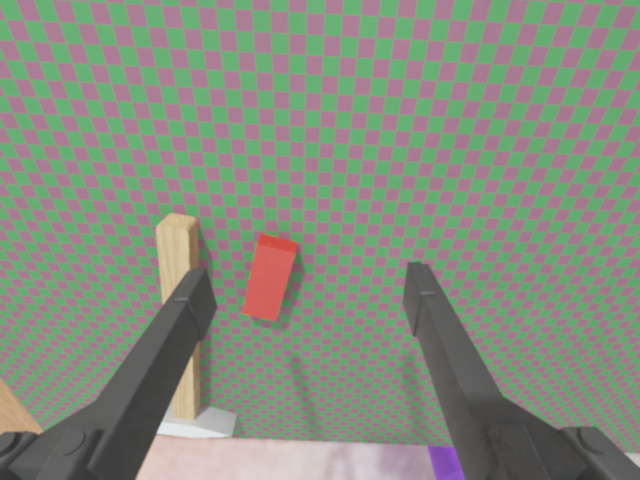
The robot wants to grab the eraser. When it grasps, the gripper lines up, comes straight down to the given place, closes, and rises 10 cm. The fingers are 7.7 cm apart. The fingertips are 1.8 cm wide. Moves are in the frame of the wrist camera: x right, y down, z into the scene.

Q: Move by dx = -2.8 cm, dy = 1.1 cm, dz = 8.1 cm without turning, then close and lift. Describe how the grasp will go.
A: It's held firmly, and lifts cleanly.

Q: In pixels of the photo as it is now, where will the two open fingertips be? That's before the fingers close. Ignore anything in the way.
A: (213, 285) and (327, 282)

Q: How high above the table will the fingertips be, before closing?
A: 0.9 cm
